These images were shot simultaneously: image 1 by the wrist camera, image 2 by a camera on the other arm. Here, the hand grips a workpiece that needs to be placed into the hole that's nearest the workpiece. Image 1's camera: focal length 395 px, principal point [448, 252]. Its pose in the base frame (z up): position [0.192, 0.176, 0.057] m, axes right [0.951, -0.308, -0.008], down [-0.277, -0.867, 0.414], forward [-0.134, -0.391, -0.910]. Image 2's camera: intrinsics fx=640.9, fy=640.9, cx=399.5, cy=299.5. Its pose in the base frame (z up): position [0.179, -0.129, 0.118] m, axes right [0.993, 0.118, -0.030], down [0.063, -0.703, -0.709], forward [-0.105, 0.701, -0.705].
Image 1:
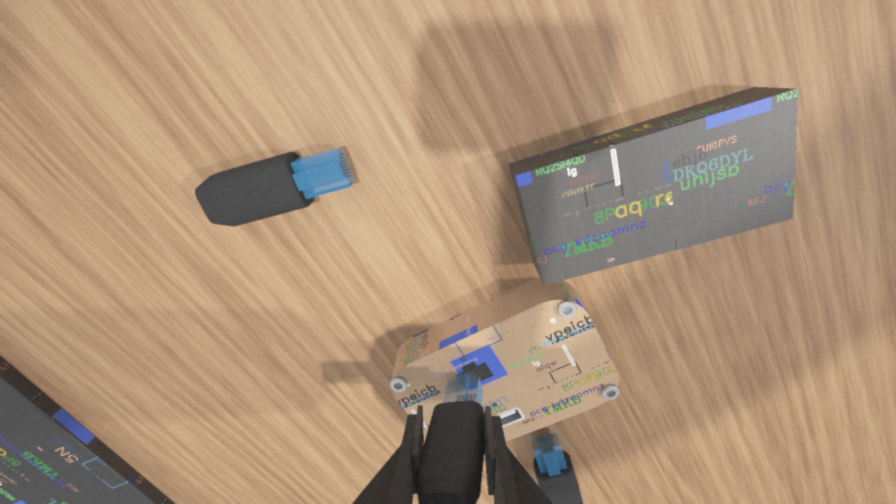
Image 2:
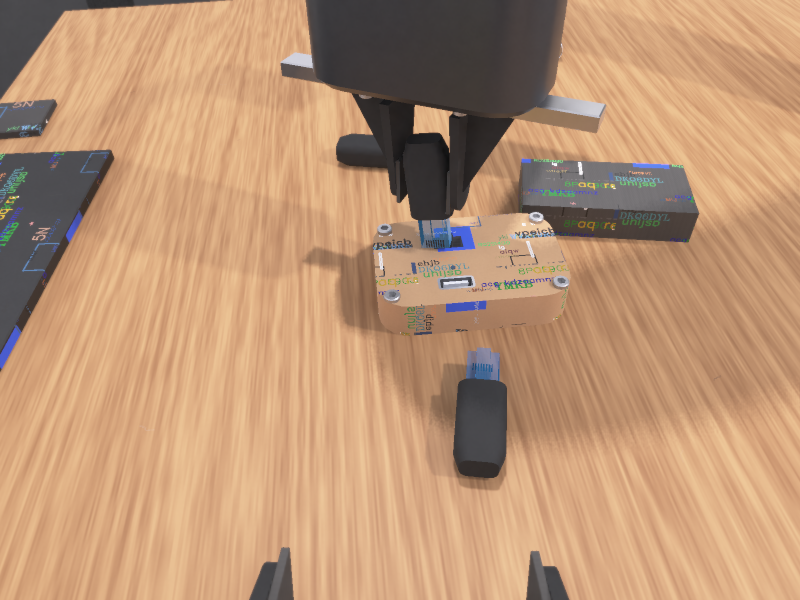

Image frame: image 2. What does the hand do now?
Tilt the workpiece's back end 7° right and 7° toward the camera, pivoting on its tip. Turn it 15° counterclockwise, as seen from its back end. Shift the workpiece 4.5 mm right and 2.6 mm away from the camera. Then slide it straight in.
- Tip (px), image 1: [465, 386]
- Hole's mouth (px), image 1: [474, 375]
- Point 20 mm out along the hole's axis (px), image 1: [478, 419]
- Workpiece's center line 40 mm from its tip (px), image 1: [447, 483]
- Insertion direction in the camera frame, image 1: [0.01, -0.41, 0.91]
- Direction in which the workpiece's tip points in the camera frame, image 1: [0.16, -0.34, 0.93]
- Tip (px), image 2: [436, 244]
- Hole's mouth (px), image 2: [447, 242]
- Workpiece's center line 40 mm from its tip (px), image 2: [425, 154]
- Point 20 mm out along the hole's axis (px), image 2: [448, 203]
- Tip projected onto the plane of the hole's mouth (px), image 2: [436, 246]
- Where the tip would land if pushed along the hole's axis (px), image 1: [465, 383]
